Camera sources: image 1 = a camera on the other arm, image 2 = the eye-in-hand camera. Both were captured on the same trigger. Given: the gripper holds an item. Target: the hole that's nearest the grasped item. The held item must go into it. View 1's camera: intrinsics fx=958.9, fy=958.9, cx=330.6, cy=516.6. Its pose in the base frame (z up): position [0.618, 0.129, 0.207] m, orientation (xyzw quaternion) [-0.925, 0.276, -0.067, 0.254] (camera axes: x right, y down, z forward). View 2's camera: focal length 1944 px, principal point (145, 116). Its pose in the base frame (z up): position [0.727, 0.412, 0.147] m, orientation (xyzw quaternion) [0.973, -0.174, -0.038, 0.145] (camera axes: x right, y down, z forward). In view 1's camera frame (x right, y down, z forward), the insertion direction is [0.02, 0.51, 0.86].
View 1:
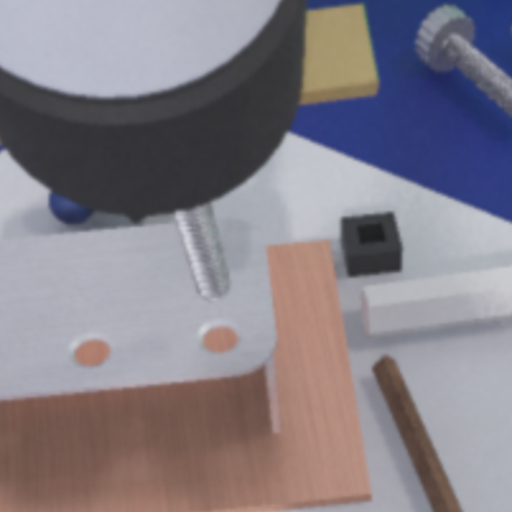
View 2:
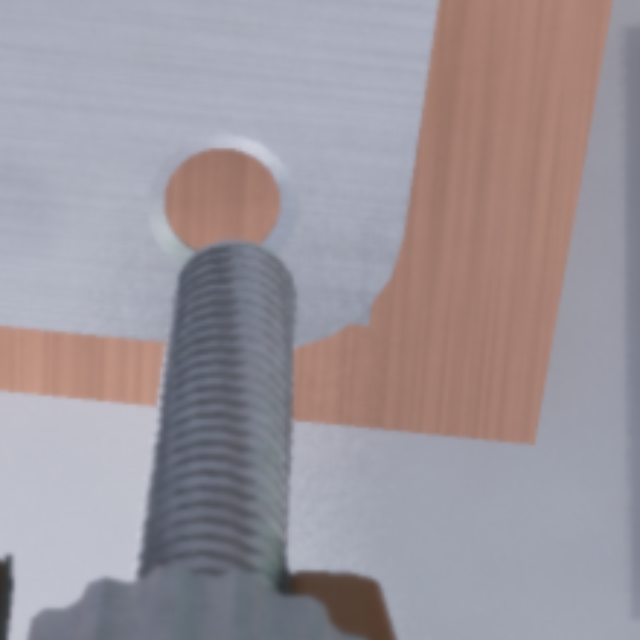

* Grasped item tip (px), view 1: (213, 287)
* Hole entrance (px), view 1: (219, 336)
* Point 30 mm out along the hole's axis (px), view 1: (209, 275)
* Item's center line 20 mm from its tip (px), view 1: (203, 249)
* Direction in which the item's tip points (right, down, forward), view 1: [0.05, 0.38, 0.92]
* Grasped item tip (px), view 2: (235, 290)
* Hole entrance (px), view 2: (222, 206)
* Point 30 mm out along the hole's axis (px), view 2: (227, 315)
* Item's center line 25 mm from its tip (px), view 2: (222, 435)
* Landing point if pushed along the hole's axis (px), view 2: (230, 206)
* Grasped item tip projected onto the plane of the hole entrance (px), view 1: (222, 336)
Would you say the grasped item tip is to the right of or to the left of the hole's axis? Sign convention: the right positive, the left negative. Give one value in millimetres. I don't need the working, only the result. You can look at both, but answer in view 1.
0.9
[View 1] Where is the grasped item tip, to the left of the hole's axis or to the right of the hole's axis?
Right
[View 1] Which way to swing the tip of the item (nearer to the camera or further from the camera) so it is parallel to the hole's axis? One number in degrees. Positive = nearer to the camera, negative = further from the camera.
7
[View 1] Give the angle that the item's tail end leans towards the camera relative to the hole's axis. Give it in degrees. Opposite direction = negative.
7
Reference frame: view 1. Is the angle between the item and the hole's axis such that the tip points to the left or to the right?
Right
